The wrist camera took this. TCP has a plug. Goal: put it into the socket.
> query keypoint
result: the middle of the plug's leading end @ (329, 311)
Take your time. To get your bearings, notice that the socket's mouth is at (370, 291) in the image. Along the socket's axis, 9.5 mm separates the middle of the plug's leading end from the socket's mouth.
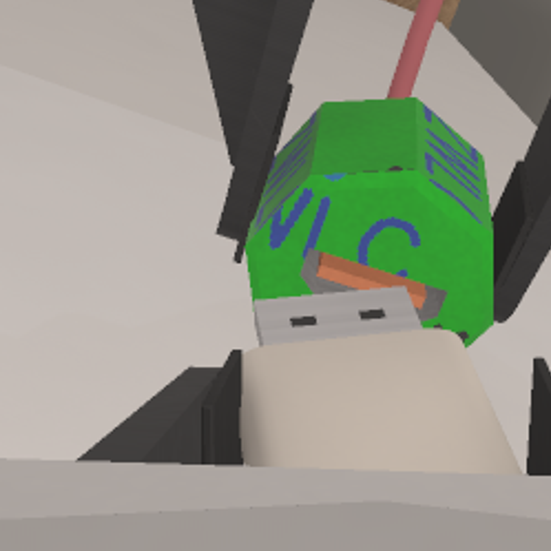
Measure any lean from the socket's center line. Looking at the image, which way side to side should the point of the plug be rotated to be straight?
Right
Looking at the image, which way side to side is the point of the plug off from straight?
Left
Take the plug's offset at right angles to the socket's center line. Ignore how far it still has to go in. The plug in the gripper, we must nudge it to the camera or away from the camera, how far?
Away from the camera, 2.8 mm.
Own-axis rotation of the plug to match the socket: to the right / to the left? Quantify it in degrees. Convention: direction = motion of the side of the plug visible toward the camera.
Right, 18°
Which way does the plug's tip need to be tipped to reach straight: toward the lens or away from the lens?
Away from the lens, by 3°.
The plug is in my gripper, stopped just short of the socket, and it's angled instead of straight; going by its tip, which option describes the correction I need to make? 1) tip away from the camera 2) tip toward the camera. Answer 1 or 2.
1
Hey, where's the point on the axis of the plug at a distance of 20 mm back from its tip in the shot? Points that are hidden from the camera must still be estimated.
(373, 453)
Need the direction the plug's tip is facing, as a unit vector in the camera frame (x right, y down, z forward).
[-0.18, -0.61, 0.77]
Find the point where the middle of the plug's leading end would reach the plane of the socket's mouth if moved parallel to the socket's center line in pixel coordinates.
(335, 263)
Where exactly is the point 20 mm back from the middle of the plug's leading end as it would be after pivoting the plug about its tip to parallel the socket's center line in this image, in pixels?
(314, 443)
